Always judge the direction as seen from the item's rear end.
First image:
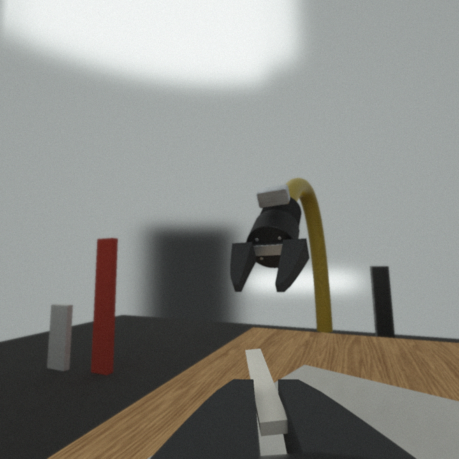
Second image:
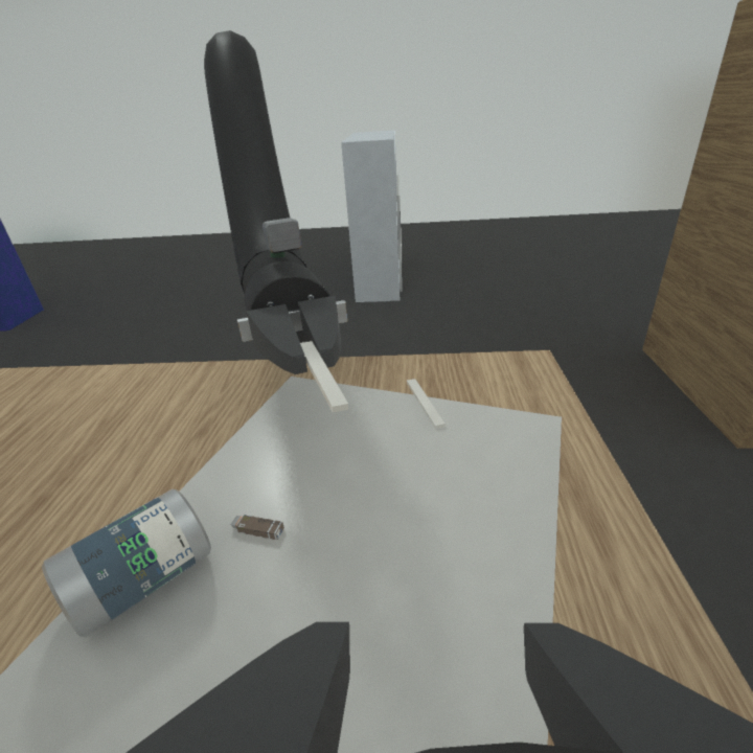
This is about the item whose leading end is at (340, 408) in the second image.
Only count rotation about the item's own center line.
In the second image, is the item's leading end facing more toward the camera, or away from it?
toward
